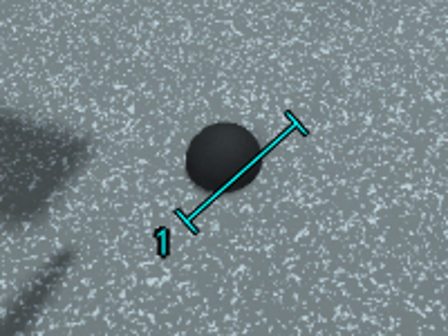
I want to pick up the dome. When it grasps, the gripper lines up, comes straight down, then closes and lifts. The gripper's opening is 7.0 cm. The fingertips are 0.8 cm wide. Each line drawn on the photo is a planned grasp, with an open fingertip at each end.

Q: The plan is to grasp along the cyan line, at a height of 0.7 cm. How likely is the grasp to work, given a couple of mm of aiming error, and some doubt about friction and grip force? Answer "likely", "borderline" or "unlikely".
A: unlikely
